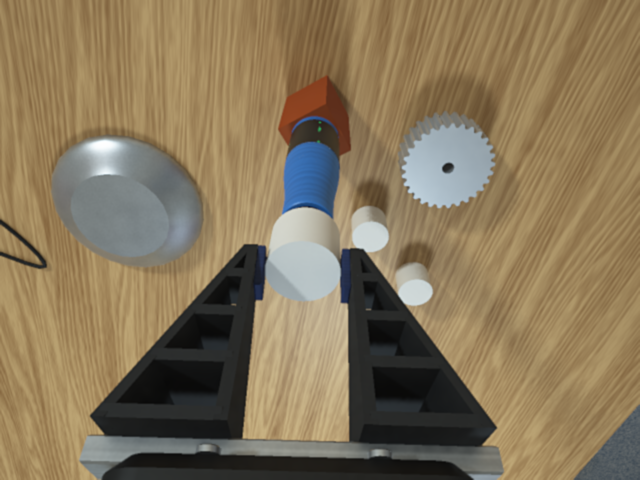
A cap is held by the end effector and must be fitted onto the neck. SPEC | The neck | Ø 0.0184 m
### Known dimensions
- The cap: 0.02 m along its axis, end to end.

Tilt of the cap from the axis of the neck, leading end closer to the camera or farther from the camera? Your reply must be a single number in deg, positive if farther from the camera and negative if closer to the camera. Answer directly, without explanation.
0
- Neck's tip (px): (307, 224)
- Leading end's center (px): (305, 236)
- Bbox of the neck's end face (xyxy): [280, 201, 333, 246]
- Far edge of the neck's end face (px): (305, 246)
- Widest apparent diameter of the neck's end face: 53 px
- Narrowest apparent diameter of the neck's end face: 45 px
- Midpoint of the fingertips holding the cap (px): (303, 255)
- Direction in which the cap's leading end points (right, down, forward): [0.02, -0.55, 0.83]
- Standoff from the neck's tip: 7 mm
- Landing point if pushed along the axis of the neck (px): (306, 226)
